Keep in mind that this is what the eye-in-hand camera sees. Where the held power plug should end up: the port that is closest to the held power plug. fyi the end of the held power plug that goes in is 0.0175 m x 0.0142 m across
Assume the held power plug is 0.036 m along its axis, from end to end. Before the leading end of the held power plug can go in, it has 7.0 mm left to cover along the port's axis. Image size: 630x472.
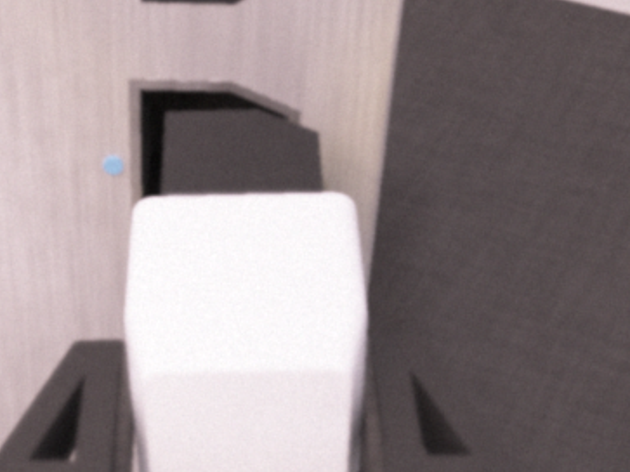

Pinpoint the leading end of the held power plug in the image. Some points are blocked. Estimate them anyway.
[243, 185]

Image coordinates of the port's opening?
[213, 167]

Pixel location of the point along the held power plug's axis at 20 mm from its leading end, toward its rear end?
[245, 321]

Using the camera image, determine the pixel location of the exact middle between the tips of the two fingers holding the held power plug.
[246, 355]

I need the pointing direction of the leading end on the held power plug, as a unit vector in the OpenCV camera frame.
[0.03, -0.69, 0.72]

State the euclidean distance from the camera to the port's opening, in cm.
15.0 cm

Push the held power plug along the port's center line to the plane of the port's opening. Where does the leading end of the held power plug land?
[244, 144]

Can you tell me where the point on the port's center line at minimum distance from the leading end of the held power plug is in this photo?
[211, 208]

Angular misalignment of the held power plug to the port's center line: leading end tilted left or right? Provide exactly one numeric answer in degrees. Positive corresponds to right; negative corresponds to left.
-1

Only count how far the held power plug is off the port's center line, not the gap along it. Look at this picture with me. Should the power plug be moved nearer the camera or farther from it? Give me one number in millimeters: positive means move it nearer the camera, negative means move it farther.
-3 mm

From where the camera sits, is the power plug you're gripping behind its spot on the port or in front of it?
In front

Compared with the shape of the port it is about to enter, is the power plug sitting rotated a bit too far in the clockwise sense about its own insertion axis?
No

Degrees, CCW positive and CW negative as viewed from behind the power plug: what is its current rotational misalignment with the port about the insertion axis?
3°

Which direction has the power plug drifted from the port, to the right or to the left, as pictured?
It has drifted to the right.

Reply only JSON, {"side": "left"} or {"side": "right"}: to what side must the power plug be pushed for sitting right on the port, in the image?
{"side": "left"}
